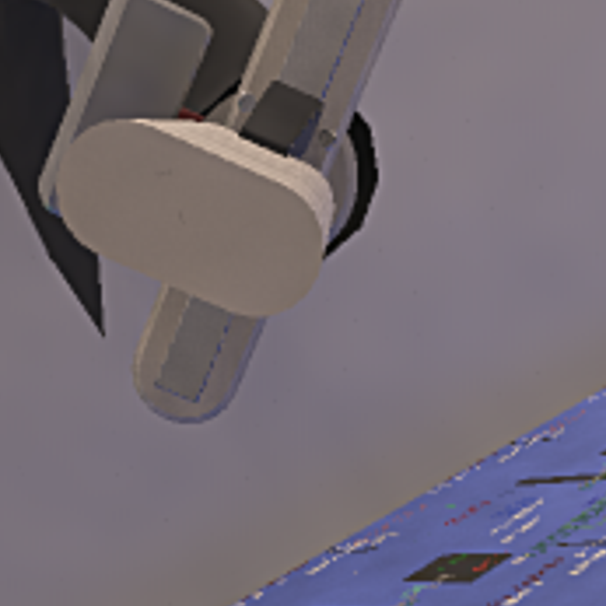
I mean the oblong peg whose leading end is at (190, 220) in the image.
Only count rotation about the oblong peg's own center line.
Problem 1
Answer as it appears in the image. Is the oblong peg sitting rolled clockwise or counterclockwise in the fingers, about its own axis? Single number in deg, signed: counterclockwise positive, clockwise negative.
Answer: 0
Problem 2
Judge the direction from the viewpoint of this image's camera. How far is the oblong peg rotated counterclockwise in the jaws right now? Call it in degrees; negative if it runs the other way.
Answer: 0
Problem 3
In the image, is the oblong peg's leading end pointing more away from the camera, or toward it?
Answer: Toward
